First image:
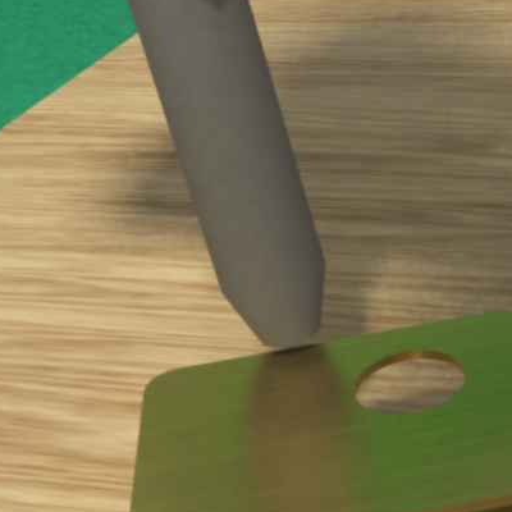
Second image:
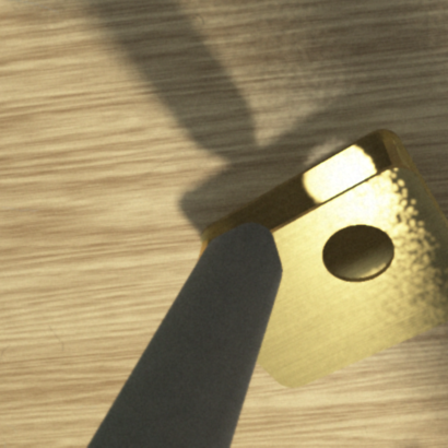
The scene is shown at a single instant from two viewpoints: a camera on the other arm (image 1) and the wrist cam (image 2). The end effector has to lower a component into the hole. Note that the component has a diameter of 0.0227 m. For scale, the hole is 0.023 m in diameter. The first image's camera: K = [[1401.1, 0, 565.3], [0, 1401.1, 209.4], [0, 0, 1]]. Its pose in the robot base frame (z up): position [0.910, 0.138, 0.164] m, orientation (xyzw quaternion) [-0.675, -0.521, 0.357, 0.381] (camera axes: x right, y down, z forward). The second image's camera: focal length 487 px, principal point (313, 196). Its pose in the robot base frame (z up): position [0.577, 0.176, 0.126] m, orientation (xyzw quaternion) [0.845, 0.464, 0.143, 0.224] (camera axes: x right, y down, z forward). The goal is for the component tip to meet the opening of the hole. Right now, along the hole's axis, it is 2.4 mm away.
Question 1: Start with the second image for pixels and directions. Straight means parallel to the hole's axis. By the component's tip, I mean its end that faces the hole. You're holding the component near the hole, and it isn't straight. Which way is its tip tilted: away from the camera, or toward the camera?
away
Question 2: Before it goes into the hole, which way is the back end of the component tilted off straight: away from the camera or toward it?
The back end is tilted 4.4° toward the camera.
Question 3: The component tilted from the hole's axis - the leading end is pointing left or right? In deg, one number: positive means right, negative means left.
9.0
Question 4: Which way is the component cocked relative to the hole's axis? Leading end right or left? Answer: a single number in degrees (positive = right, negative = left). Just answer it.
9.0
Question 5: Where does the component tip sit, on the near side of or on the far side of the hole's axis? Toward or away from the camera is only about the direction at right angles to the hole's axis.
near side
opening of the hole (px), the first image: (409, 381)
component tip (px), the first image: (291, 333)
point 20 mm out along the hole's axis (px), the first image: (396, 297)
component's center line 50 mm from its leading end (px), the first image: (224, 116)
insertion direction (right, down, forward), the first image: [0.09, 0.89, 0.46]
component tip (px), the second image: (253, 241)
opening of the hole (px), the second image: (358, 254)
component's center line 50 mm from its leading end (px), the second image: (197, 367)
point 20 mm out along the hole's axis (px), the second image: (366, 298)
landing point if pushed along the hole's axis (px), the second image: (254, 236)
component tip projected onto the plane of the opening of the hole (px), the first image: (293, 342)
